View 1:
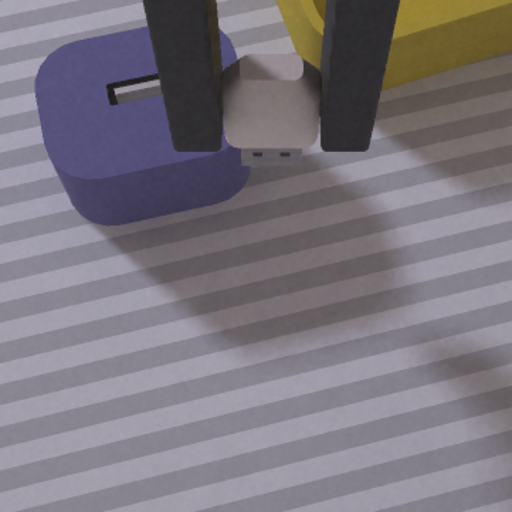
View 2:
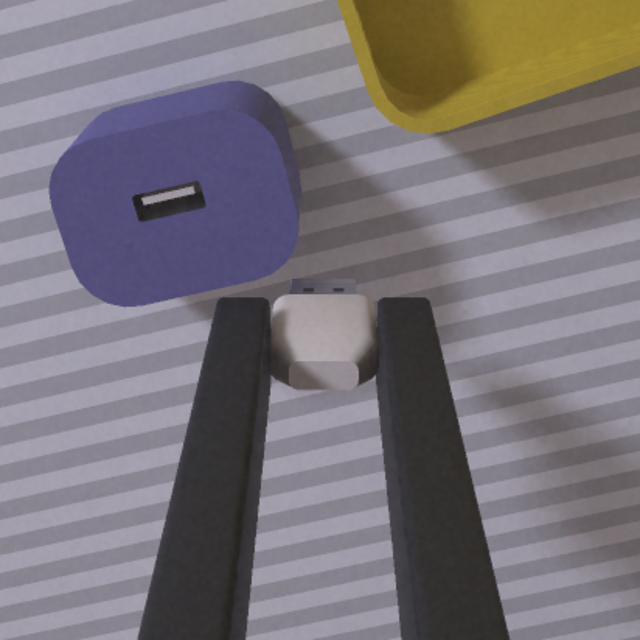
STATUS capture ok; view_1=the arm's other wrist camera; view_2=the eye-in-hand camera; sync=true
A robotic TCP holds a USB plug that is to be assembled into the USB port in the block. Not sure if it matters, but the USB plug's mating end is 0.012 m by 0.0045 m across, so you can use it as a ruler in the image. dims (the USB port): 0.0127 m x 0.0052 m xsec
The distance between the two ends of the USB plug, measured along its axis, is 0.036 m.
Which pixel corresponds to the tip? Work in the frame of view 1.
(271, 156)

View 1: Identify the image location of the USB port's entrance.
(137, 88)

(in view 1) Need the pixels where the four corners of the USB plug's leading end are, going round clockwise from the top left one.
(241, 145), (301, 145), (301, 166), (241, 166)

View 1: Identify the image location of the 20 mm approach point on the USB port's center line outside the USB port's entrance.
(124, 39)

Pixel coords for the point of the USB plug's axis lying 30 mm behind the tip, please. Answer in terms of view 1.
(271, 84)

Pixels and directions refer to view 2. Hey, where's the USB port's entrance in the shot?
(169, 201)

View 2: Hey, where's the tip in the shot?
(323, 290)

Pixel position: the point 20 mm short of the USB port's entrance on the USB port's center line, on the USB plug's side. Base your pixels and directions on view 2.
(153, 237)

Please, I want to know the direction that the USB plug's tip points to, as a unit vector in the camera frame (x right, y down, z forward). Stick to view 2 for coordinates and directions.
[0.00, -0.35, 0.94]

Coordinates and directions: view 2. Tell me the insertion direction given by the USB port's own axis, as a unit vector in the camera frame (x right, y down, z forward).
[0.00, -0.35, 0.94]

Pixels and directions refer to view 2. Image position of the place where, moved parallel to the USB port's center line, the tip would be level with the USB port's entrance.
(323, 286)

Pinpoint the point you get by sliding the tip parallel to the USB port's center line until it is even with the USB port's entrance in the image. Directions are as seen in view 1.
(271, 160)

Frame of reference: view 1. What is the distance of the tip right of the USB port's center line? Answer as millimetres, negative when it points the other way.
25.1

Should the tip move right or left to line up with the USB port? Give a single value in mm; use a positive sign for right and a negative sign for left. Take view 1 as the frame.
-25.1

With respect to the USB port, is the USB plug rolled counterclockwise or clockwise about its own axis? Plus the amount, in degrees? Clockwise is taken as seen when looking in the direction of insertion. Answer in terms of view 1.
clockwise, 13 deg

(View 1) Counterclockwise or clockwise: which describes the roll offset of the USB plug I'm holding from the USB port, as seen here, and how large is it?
Clockwise, 13°.

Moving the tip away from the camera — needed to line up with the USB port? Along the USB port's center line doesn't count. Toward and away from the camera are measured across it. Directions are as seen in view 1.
yes

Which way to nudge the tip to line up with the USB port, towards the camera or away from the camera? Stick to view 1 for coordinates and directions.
away

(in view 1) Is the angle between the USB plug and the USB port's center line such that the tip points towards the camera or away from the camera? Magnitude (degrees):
0 deg

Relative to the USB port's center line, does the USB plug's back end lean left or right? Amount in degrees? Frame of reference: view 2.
0 deg
